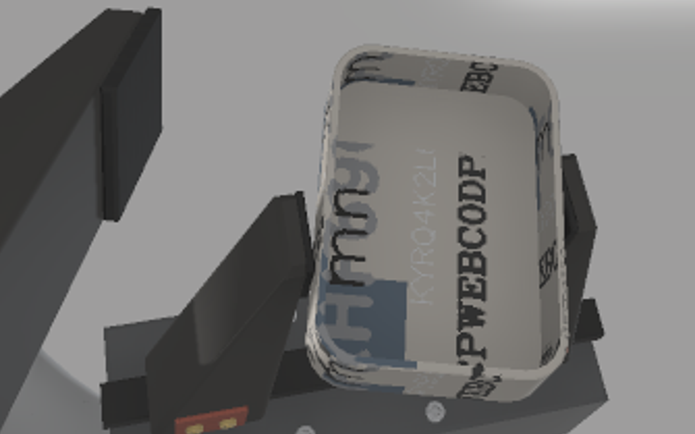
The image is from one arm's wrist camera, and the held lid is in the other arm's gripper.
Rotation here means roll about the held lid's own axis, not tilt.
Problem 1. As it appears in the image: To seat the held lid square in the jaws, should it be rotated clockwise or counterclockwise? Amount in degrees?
counterclockwise, 14 degrees
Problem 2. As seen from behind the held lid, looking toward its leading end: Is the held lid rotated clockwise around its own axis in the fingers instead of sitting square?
no
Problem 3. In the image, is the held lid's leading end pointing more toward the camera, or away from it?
toward
